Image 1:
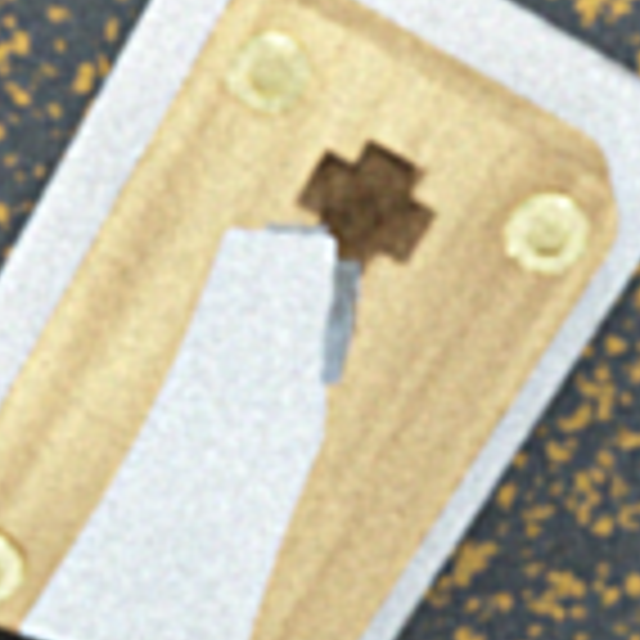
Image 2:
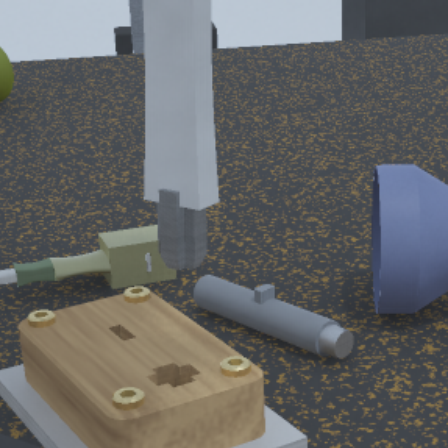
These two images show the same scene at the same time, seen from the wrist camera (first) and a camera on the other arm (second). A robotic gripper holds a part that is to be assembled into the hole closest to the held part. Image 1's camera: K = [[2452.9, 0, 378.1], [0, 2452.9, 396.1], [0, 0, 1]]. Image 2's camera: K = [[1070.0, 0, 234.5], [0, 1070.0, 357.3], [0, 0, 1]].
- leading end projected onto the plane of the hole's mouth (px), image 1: (319, 185)
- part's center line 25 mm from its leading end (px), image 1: (253, 391)
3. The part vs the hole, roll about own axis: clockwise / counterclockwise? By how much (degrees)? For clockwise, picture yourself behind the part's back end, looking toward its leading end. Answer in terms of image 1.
27 degrees counterclockwise
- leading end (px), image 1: (298, 277)
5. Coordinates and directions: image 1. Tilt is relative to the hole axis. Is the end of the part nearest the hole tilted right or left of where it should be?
right
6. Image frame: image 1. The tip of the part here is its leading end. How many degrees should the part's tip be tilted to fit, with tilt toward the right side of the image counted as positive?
-2°
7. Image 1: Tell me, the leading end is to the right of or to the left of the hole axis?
left
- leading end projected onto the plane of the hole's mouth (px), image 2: (190, 369)
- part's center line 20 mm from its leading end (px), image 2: (180, 168)
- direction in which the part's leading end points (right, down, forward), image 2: [0.00, 0.91, 0.42]
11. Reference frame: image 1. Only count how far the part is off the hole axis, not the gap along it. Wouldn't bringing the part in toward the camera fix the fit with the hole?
No
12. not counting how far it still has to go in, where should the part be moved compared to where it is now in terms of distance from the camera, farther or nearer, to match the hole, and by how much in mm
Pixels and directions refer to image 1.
farther, 1.1 mm
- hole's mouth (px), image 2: (173, 374)
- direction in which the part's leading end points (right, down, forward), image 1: [0.08, -0.32, 0.94]
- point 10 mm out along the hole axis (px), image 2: (170, 332)
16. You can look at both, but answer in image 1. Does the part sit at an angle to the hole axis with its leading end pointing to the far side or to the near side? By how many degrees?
1 degree to the far side
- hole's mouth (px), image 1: (365, 208)
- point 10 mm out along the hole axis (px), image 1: (359, 244)
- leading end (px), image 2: (182, 264)
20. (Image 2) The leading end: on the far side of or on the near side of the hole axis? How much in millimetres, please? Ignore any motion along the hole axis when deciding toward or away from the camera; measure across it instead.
2.0 mm to the far side
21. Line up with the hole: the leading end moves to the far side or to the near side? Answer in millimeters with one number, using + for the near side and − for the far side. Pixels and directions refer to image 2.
+2.0
